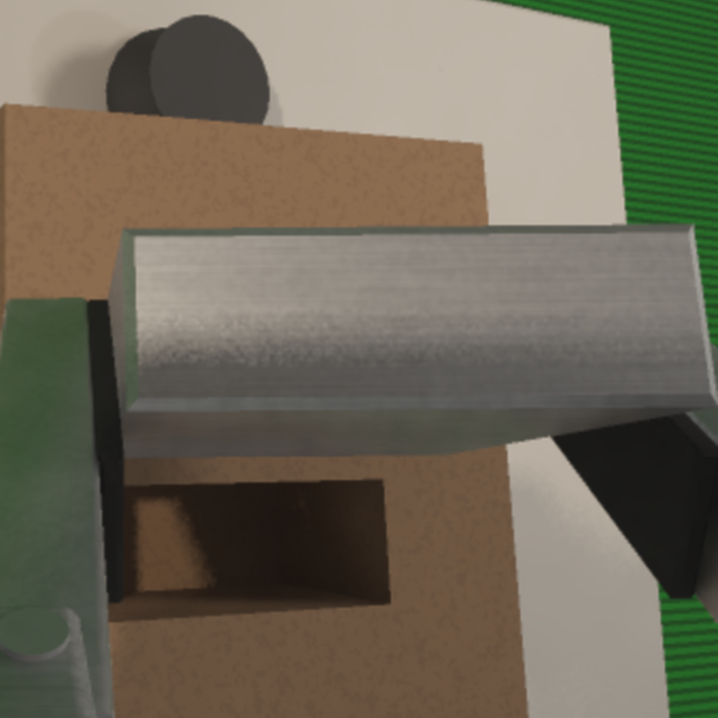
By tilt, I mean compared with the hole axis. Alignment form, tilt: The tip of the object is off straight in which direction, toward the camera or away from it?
The tip is off straight by 20.3° away from the camera.
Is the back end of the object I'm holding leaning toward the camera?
Yes.
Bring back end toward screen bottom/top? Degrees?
Toward screen bottom, 2.4°
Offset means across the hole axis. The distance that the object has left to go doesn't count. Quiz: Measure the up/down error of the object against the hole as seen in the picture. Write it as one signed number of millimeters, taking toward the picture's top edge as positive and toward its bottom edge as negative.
+20.5 mm
